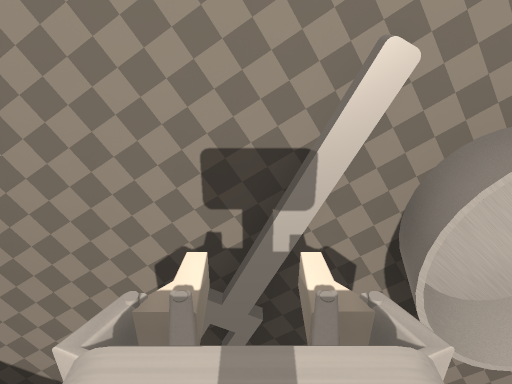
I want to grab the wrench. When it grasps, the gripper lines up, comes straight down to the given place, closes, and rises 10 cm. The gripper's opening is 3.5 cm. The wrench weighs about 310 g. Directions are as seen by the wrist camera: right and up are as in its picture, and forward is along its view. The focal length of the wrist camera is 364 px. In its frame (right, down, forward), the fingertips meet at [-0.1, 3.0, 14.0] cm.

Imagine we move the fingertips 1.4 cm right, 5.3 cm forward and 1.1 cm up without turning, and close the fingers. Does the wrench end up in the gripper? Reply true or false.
true

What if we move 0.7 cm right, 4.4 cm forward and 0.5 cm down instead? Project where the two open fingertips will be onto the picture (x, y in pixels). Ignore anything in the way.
[233, 260] and [302, 260]

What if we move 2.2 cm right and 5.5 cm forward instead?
[262, 247] and [328, 247]

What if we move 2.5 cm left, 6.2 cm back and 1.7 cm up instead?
[55, 253] and [218, 253]

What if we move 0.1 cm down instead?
[208, 273] and [299, 273]

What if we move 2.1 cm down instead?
[208, 324] and [299, 323]

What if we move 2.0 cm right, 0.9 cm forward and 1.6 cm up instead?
[260, 225] and [345, 225]

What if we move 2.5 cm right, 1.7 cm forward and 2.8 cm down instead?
[272, 324] and [353, 324]

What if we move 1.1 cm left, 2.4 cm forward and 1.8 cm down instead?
[192, 298] and [269, 298]
